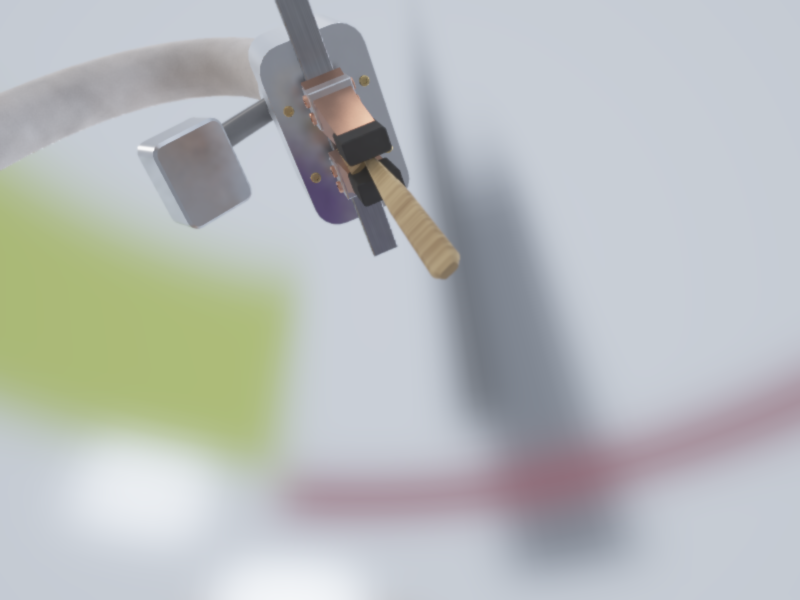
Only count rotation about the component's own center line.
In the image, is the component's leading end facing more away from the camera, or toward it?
Toward

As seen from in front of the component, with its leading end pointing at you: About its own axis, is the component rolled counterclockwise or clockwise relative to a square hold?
Counterclockwise
